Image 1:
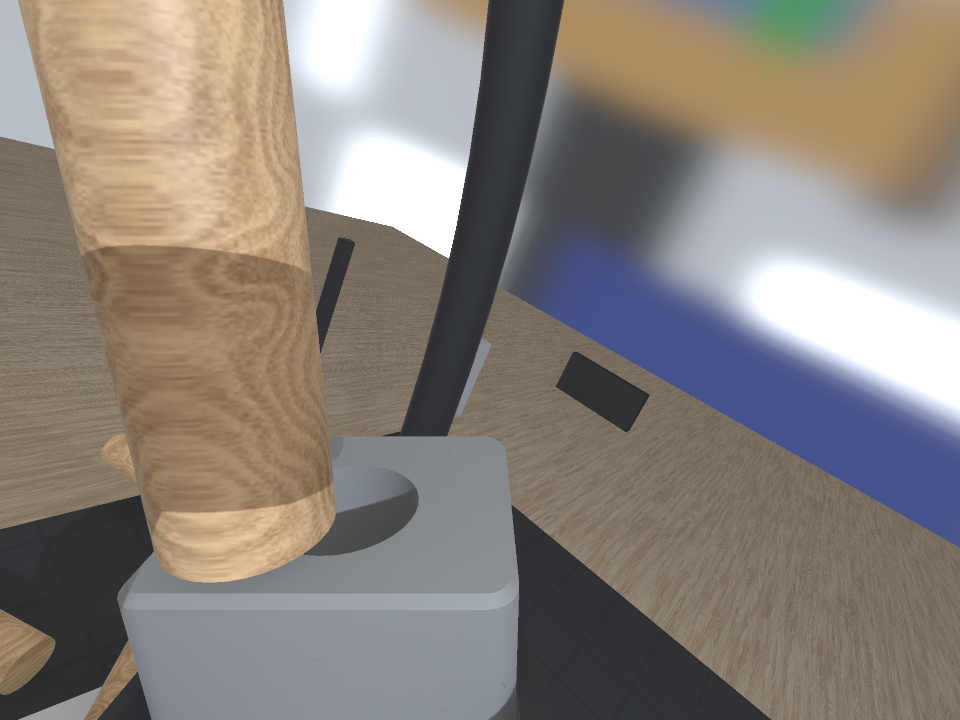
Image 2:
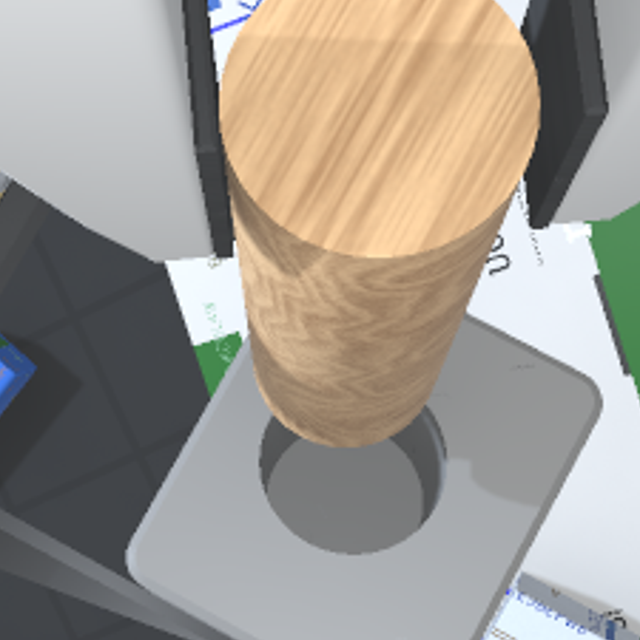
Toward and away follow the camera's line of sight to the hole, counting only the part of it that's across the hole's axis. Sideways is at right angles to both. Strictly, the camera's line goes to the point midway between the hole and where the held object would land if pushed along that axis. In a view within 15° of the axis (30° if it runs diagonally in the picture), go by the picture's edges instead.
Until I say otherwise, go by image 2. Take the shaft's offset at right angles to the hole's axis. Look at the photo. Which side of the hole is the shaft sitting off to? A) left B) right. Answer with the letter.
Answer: A
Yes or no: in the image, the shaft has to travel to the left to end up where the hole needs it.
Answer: No
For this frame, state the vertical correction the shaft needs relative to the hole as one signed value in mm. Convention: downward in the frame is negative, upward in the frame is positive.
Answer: -16 mm
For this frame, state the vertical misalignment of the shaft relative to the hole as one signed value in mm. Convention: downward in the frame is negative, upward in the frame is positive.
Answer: +16 mm
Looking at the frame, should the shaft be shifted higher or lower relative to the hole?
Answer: Lower
